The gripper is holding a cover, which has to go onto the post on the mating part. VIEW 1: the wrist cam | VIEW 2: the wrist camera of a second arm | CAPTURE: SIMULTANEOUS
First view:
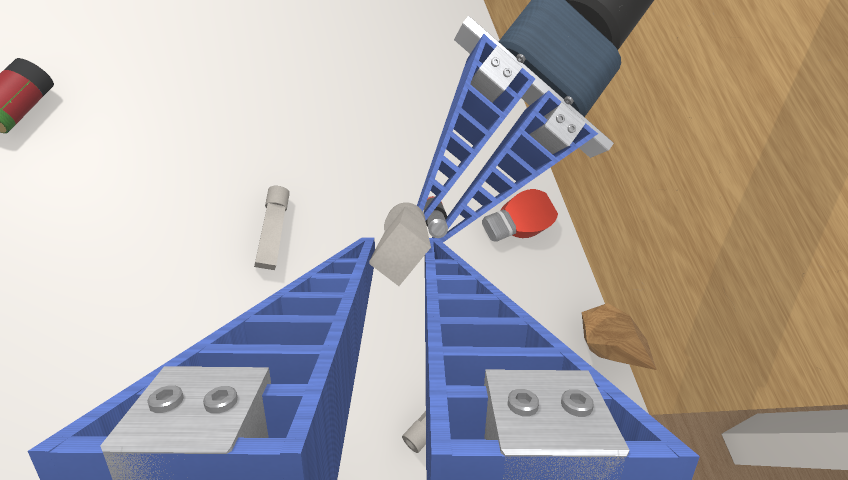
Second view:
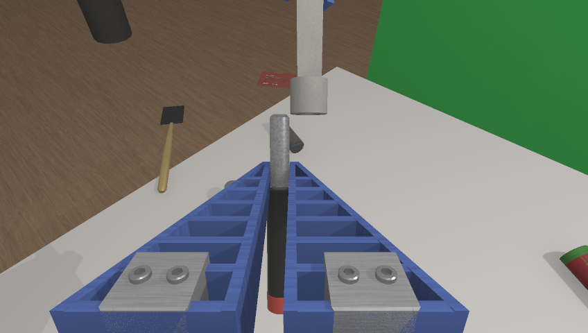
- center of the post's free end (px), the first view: x=438, y=229
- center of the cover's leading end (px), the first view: x=406, y=221
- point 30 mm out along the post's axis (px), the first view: x=441, y=241
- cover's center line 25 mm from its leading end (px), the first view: x=404, y=231
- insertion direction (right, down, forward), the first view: [-0.01, -0.19, 0.98]
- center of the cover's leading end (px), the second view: x=308, y=114
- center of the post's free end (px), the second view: x=279, y=114
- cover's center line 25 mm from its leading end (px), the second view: x=308, y=60
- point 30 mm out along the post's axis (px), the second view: x=279, y=46
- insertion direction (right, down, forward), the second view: [0.00, 0.99, 0.10]
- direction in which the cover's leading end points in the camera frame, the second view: [0.00, 0.99, 0.10]
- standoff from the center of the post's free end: 0.5 mm
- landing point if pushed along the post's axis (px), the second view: x=308, y=115
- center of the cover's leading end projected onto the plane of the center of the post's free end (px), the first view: x=406, y=221
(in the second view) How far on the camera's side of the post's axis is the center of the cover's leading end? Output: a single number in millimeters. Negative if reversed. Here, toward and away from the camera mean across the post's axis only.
-6.4
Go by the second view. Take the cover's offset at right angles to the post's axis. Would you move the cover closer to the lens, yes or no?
Yes
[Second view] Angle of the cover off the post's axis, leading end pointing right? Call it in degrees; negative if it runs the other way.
0
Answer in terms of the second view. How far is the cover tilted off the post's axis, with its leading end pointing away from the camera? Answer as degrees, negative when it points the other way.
0
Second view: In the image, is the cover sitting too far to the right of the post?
Yes
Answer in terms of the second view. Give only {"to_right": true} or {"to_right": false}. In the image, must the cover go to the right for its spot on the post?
{"to_right": false}
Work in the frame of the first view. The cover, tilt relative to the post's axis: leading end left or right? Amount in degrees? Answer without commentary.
0°
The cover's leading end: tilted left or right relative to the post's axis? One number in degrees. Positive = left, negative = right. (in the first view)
0
